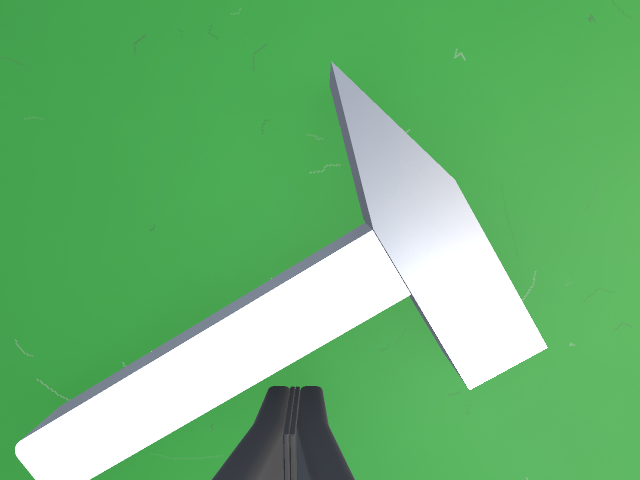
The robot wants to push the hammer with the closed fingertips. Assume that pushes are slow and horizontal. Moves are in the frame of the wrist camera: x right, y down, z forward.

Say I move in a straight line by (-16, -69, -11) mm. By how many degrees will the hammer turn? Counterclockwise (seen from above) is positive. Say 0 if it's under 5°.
-51

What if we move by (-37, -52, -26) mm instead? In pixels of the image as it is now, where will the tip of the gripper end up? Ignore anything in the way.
(167, 282)
